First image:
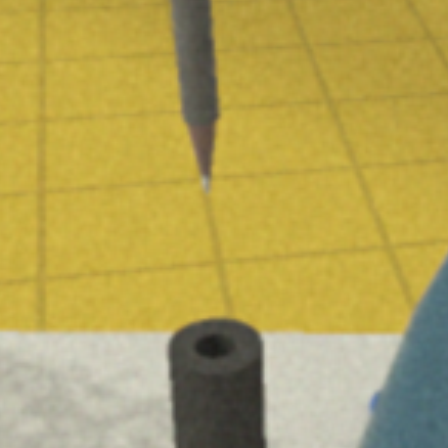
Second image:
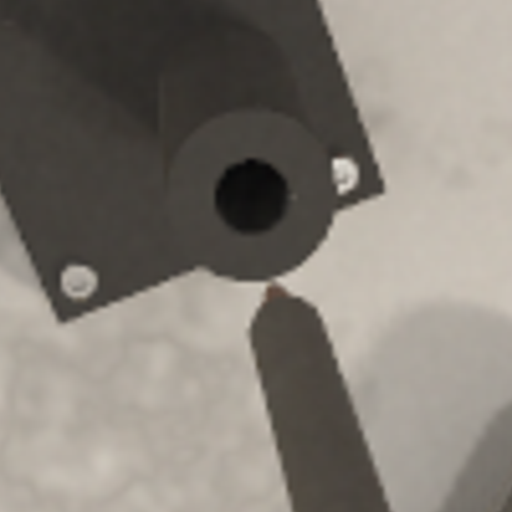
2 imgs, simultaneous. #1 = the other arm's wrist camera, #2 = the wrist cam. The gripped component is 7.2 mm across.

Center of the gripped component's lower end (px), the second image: (271, 283)
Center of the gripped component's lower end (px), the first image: (207, 192)
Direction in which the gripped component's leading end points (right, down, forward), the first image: [-0.01, 0.85, 0.53]
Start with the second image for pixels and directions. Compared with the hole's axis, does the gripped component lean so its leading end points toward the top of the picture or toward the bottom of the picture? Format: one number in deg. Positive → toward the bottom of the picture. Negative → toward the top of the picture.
-1.0
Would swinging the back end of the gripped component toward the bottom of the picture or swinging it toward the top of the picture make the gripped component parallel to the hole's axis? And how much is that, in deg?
1.0° up
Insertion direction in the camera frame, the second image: [-0.02, -0.46, 0.89]
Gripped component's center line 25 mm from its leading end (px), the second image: (295, 361)
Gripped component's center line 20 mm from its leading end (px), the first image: (199, 100)
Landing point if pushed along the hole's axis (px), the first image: (215, 345)
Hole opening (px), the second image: (251, 197)
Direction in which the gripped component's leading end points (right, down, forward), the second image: [-0.05, -0.47, 0.88]
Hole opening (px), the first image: (215, 345)
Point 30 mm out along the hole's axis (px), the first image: (209, 223)
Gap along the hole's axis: 37.4 mm
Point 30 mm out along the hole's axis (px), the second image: (266, 264)
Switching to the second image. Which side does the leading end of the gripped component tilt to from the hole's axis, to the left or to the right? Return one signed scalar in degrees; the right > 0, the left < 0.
-1.5
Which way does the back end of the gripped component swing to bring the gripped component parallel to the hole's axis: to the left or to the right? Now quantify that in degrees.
1.5° left
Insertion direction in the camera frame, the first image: [-0.04, 0.85, 0.52]
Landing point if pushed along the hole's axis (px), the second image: (251, 196)
